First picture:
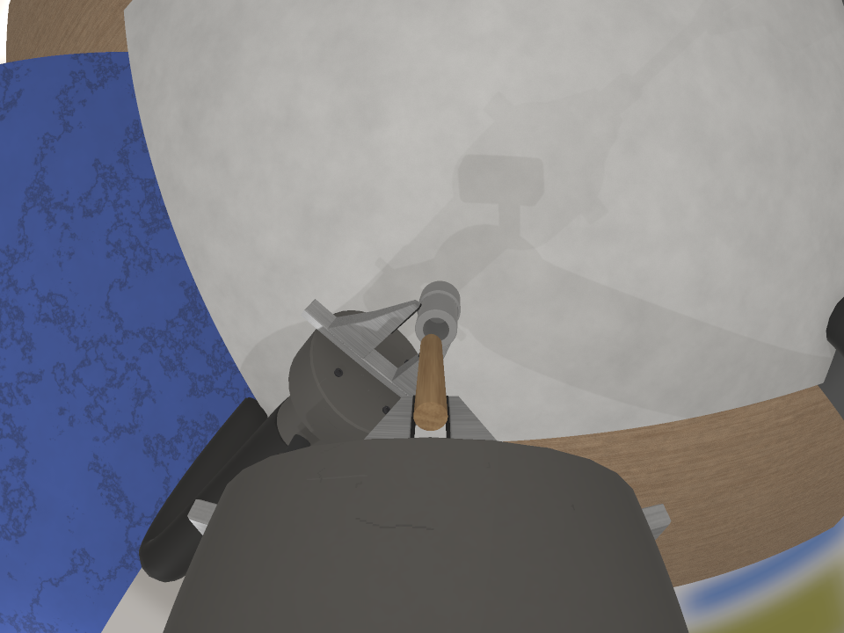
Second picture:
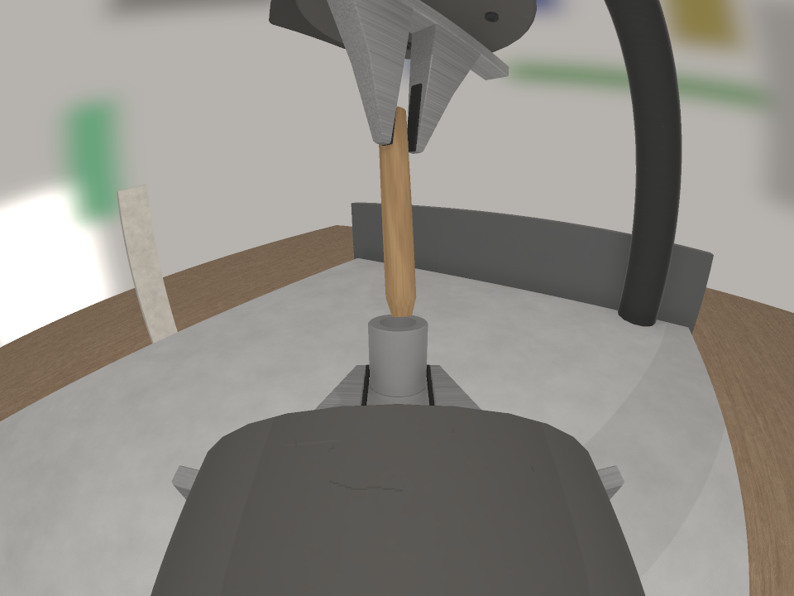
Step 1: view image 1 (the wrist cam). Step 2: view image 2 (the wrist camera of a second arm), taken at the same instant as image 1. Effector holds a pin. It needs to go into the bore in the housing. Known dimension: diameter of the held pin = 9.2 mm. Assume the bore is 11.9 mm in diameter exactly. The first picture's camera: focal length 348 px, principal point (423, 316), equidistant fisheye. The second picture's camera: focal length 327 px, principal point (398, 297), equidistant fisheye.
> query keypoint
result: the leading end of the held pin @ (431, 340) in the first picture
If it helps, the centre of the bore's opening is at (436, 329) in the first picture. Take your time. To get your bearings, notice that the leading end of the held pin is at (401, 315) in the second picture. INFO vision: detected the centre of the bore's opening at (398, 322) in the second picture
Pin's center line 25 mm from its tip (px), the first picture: (431, 361)
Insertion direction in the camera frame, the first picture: [0.10, -0.39, 0.92]
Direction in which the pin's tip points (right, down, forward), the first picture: [0.02, -0.25, 0.97]
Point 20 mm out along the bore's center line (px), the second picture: (398, 259)
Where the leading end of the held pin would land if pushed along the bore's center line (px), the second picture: (401, 325)
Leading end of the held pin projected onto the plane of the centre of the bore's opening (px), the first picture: (431, 337)
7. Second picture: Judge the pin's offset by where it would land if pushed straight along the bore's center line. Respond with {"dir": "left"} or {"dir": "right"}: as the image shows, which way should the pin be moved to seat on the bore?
{"dir": "left"}
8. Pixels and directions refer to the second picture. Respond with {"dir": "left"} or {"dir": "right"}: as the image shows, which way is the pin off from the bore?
{"dir": "right"}
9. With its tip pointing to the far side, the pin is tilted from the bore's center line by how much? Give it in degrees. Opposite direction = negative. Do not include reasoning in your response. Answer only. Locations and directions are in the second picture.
-9
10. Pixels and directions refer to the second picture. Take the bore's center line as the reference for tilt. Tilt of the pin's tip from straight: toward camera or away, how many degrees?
Toward, 9°
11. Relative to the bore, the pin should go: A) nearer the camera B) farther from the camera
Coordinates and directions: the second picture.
B
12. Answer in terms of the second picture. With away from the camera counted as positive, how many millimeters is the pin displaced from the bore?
-4.0 mm
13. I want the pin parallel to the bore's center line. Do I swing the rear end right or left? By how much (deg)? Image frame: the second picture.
3° right
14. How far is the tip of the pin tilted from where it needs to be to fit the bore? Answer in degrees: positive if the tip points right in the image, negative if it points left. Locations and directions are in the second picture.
+3°
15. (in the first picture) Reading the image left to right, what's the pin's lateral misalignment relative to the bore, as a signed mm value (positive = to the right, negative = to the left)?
-1.4 mm
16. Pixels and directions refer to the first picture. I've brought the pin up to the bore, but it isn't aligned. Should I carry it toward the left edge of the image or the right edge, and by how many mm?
The right edge, 1.4 mm
